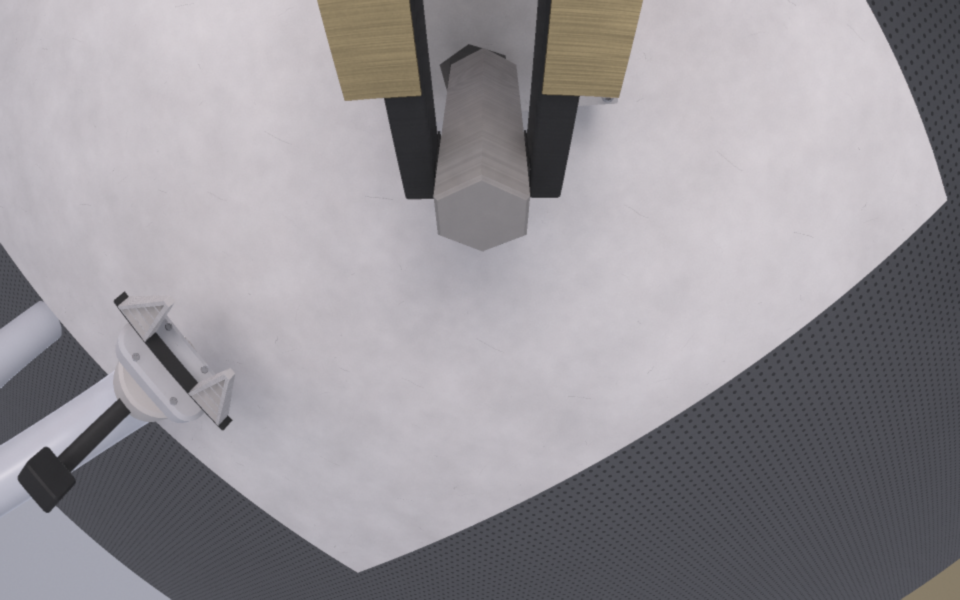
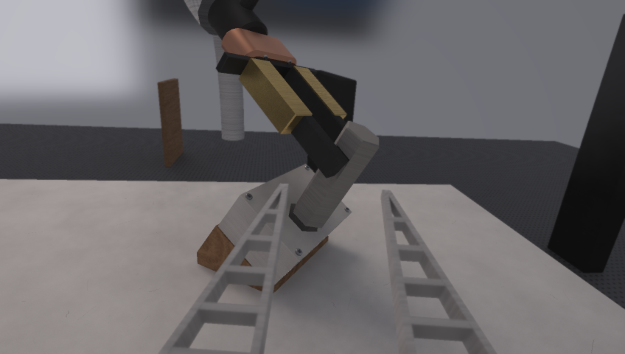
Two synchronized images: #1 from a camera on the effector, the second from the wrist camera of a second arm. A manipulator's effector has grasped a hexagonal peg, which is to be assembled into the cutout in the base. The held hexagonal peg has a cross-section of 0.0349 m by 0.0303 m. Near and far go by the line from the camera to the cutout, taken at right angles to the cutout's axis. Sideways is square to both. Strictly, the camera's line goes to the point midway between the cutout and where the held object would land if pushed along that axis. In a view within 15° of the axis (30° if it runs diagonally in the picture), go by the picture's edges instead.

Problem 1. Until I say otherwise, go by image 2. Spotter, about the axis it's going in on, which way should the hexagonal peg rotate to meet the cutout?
Counterclockwise
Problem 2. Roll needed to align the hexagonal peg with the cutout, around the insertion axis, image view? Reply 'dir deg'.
ccw 9
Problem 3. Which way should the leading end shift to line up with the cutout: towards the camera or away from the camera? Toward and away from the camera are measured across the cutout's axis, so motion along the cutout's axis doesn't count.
Towards
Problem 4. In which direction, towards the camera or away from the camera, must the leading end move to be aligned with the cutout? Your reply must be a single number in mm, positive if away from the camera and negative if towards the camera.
-3.5
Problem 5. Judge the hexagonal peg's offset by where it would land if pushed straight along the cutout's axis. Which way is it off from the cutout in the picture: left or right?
Right
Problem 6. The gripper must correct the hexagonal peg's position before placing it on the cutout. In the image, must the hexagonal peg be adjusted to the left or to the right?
To the left
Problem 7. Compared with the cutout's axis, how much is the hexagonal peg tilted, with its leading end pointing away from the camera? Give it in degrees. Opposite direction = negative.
-1
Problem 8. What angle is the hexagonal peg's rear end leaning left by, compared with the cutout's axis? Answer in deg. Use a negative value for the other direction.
8
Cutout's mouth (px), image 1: (475, 74)
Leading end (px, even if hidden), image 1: (483, 79)
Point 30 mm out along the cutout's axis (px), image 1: (475, 113)
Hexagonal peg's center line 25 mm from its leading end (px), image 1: (483, 104)
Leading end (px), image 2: (308, 215)
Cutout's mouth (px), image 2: (303, 217)
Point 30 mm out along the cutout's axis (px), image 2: (322, 197)
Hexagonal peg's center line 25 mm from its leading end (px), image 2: (321, 196)
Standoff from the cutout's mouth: 2.3 mm
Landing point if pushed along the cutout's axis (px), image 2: (307, 217)
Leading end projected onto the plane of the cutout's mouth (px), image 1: (483, 76)
